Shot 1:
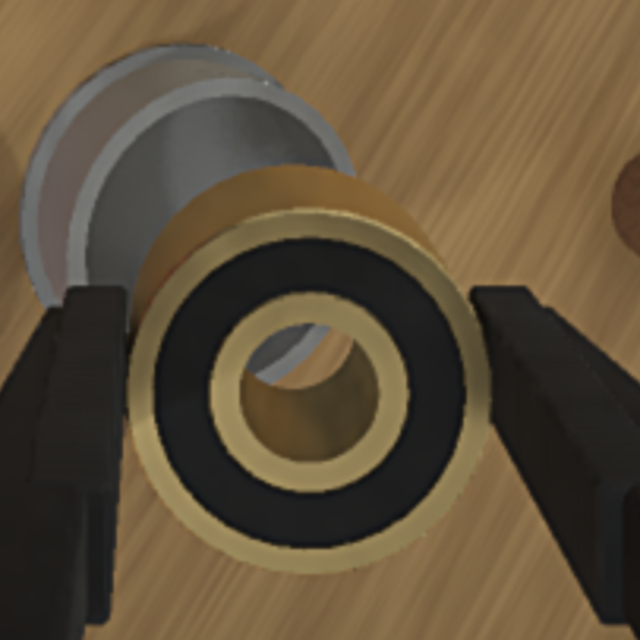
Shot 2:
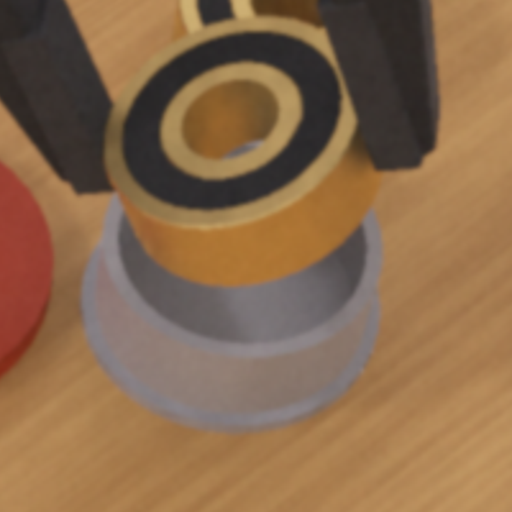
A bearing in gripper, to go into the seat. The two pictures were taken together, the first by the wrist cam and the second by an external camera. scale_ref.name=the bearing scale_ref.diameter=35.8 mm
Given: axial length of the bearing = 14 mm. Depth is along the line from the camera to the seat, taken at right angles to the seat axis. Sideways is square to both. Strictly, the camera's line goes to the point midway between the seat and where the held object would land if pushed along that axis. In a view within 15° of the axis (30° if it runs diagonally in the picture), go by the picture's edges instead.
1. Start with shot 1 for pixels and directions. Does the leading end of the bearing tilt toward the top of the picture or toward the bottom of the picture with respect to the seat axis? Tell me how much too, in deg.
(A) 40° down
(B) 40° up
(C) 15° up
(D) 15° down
C

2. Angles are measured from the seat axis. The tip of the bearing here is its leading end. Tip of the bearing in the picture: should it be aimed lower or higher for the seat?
lower

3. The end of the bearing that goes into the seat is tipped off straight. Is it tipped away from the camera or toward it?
away

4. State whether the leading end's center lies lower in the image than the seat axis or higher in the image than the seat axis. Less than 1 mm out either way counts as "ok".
lower
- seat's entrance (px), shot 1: (222, 239)
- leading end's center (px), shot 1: (292, 327)
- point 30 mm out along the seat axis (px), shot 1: (343, 334)
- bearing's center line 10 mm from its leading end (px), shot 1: (304, 373)
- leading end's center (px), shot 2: (254, 180)
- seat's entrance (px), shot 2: (242, 242)
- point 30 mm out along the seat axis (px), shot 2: (268, 110)
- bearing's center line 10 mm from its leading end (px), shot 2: (237, 136)
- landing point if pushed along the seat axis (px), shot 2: (238, 261)
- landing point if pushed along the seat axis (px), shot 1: (222, 267)
